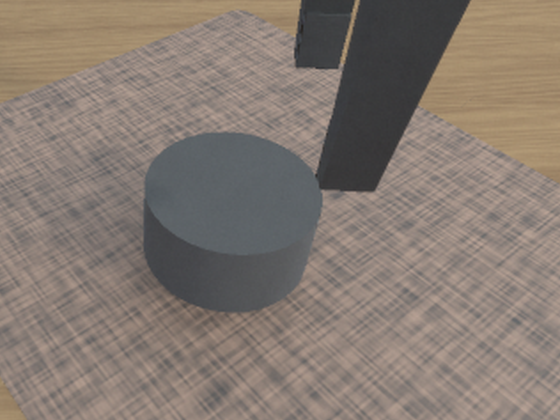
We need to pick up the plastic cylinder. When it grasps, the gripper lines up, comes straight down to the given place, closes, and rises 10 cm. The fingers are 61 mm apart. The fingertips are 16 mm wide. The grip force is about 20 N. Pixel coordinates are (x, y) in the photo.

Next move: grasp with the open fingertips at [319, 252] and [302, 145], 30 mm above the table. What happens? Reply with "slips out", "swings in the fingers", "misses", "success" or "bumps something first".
slips out
